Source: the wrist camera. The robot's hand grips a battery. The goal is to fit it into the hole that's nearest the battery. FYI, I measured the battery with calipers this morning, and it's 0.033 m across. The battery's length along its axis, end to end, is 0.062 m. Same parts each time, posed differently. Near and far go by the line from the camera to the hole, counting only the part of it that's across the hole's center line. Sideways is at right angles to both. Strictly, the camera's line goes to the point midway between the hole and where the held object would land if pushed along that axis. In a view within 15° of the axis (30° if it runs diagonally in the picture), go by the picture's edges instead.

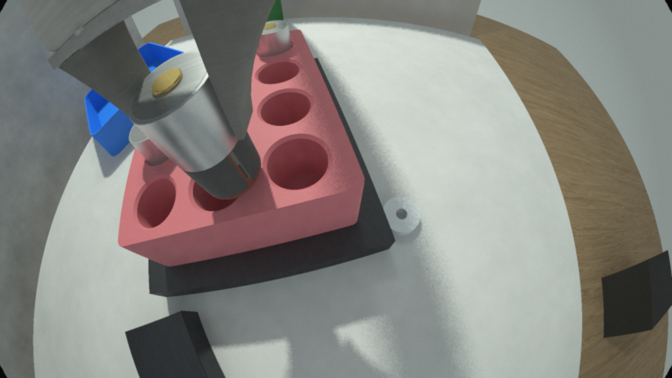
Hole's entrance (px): (216, 181)
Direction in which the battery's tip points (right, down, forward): [-0.01, 0.38, 0.92]

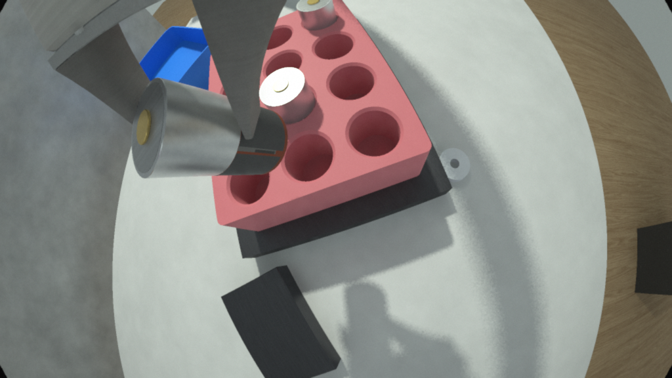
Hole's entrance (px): (307, 155)
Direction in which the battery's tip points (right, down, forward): [0.39, -0.06, 0.92]

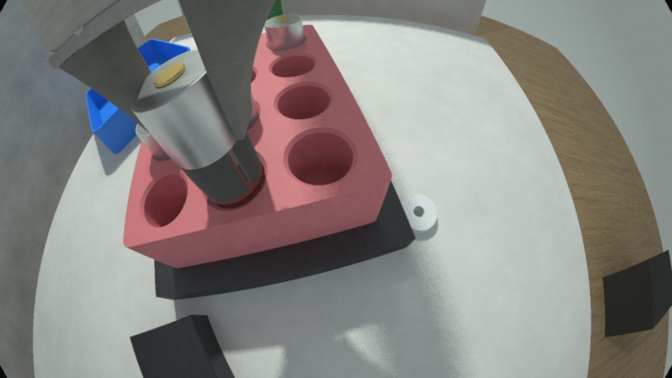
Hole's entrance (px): (232, 176)
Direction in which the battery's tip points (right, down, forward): [0.01, 0.48, 0.88]

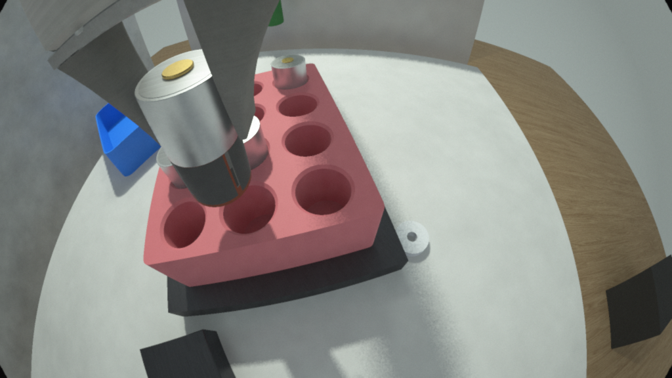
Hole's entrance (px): (247, 206)
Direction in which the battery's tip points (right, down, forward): [-0.11, 0.54, 0.83]

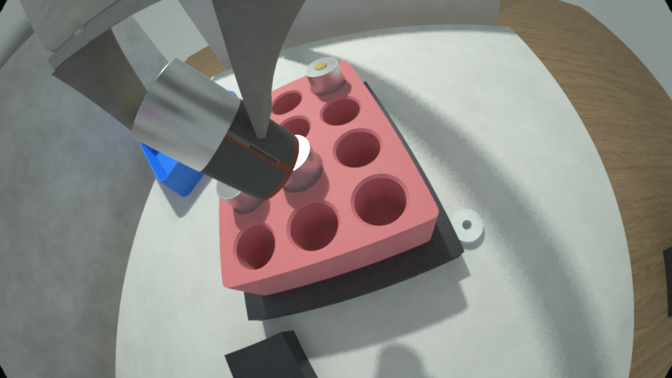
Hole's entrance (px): (312, 225)
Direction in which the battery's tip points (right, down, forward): [0.64, 0.39, 0.66]

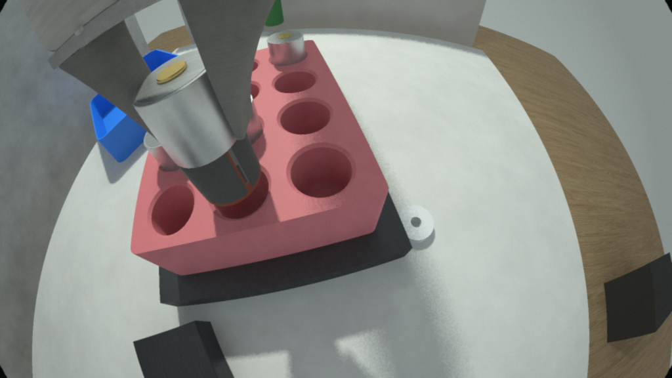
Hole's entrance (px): (238, 188)
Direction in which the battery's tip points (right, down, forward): [0.01, 0.52, 0.85]

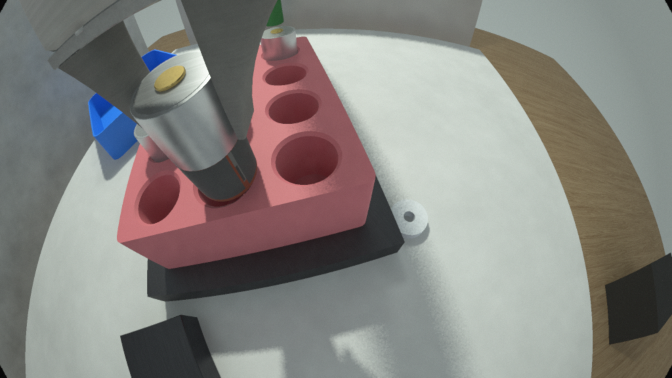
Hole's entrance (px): (222, 176)
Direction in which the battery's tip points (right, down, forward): [-0.06, 0.42, 0.91]

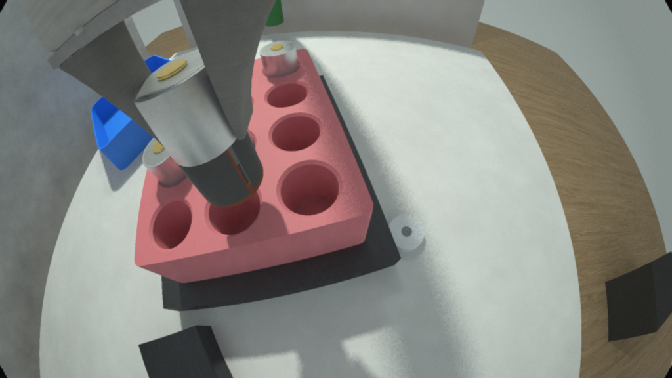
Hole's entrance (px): (232, 206)
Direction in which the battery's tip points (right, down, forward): [0.05, 0.56, 0.83]
